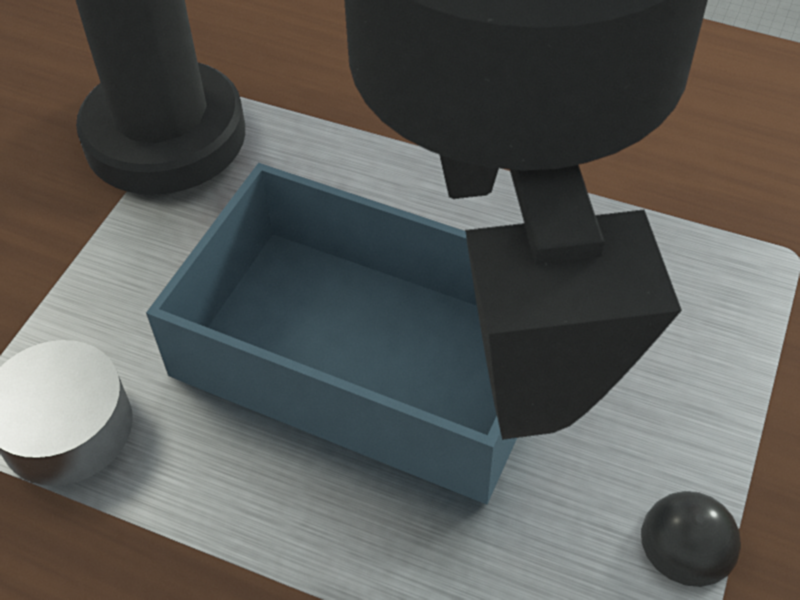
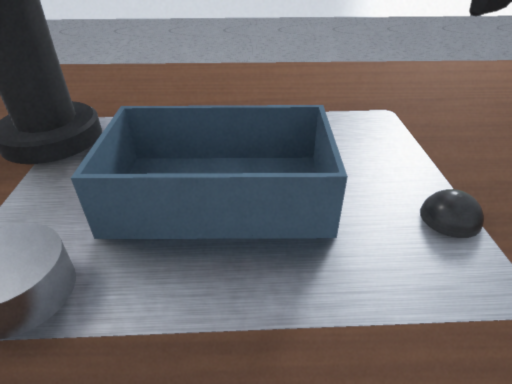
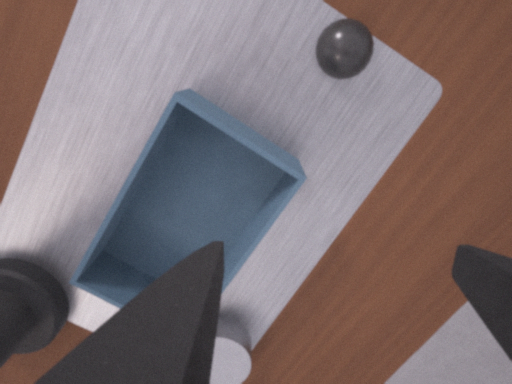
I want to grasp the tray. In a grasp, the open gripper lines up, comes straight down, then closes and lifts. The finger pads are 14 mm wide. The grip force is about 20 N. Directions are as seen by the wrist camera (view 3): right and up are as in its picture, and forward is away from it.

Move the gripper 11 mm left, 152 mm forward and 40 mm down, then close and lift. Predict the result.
A finger hits the tray on the way in.

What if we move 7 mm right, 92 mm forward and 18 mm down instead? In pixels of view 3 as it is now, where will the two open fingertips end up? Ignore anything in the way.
[247, 257] and [386, 259]

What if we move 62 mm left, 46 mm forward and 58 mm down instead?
[115, 349] and [288, 352]
